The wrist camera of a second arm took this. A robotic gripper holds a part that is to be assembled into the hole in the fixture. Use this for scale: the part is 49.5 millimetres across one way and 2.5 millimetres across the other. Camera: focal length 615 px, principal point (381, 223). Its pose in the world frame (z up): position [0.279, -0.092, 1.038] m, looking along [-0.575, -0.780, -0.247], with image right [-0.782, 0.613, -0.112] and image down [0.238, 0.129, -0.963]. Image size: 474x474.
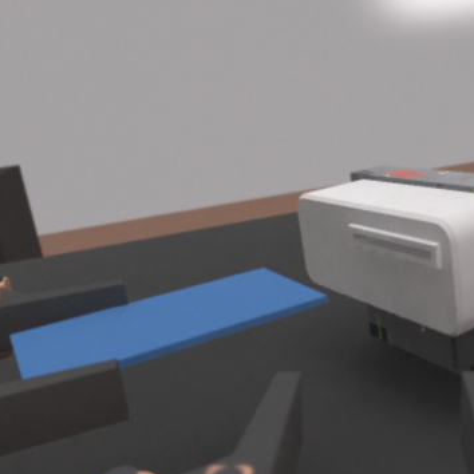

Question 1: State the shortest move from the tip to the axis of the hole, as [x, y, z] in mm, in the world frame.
[0.0, -4.3, 0.6]
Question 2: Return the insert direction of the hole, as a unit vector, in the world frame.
[-1.00, 0.00, 0.00]
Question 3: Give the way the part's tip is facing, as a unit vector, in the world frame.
[-1.00, 0.05, -0.03]
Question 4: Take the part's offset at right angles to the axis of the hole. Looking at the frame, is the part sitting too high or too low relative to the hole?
Too low
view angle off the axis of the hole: 55°
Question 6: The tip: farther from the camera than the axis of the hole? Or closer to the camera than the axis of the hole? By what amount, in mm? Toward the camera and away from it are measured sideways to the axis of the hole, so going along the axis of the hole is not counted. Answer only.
closer, 3.8 mm
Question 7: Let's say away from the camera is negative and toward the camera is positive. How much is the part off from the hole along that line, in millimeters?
+3.8 mm
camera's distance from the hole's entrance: 24.9 cm
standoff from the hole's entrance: 47.5 mm
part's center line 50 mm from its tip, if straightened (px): (153, 331)
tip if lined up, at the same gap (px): (287, 279)
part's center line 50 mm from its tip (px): (149, 325)
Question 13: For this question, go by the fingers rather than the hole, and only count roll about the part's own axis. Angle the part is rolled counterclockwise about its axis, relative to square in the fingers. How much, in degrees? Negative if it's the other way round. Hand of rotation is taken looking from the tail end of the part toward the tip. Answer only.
6
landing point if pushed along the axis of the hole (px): (396, 248)
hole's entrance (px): (389, 245)
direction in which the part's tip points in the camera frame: [0.82, -0.21, 0.54]
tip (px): (293, 283)
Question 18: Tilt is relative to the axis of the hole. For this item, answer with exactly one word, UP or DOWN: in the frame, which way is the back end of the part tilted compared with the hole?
UP
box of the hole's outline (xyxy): [352, 232, 431, 260]
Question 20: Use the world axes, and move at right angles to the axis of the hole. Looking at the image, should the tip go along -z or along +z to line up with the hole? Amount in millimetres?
+z, 0.6 mm
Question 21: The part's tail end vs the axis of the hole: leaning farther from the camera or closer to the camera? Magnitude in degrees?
farther, 2°
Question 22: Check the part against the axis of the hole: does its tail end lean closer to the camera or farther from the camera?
farther
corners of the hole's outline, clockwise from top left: (352, 232), (431, 251), (431, 260), (353, 240)
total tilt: 3°
